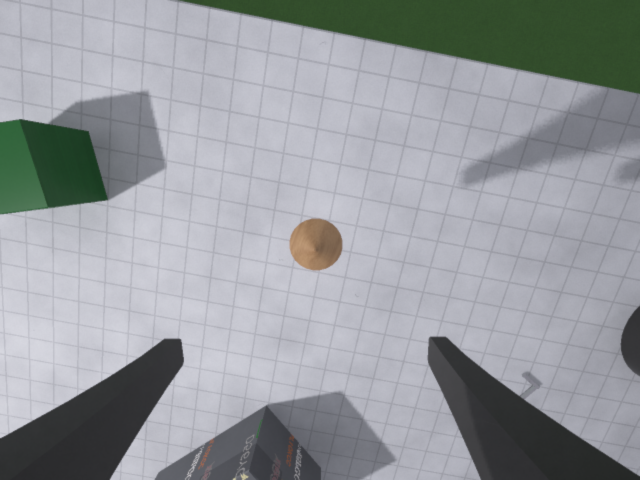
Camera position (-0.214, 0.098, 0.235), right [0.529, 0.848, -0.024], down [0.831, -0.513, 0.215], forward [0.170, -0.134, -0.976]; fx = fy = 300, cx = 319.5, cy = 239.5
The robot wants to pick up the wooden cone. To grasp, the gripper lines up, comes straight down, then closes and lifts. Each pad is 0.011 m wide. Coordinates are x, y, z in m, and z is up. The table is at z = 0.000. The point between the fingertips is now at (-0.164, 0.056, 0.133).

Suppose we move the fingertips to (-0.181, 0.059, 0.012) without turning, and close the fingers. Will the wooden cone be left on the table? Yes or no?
Yes

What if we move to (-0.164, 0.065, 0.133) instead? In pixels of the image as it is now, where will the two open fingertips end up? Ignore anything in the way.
(200, 339) and (449, 337)

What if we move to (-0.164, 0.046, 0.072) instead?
(217, 298) and (376, 296)

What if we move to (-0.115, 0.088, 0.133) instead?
(321, 407) and (561, 407)

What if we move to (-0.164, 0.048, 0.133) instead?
(166, 359) and (408, 358)
